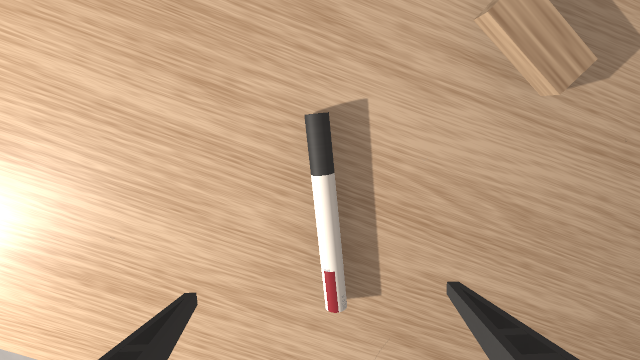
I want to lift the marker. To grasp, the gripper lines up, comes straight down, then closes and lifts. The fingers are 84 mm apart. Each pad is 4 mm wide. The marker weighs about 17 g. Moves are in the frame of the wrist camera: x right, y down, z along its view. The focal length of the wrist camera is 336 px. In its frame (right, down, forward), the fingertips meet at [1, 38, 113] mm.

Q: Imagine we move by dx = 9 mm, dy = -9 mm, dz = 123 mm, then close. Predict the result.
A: It's held firmly, and lifts cleanly.

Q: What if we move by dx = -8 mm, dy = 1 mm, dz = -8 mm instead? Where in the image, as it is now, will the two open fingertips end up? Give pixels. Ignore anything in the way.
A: [163, 309] and [431, 298]

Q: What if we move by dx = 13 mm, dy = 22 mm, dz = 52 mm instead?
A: [263, 306] and [434, 299]

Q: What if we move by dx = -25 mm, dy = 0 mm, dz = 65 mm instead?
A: [195, 255] and [353, 248]

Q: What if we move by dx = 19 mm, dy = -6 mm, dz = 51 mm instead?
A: [274, 248] and [446, 241]

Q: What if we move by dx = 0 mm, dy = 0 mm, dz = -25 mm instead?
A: [161, 332] and [482, 318]

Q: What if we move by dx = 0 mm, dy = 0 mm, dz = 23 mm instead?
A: [217, 278] and [425, 269]
